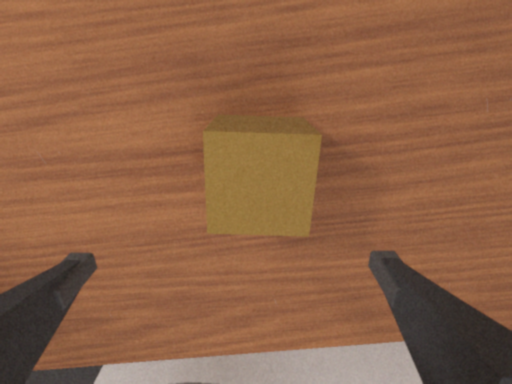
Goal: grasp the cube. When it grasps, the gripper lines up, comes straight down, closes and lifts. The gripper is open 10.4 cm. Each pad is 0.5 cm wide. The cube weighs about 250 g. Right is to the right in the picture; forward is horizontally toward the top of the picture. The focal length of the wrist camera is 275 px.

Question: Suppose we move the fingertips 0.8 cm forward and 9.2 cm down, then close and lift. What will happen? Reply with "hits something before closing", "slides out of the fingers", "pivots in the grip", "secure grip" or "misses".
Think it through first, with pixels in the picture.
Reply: Open fingertips: [166, 166] and [319, 164]
Their height above the table: 3.6 cm
Way in: clear.
The fingers overlap it by 2.9 cm from their tips.
Width at the pads: 6.4 cm
Once gripped, the pads press on it head-on.
Weight: about 250 g
Center of mass: [259, 170], 0.5 cm horizontally from the middle of where it's gripped
The pads can hold that.
Answer: secure grip
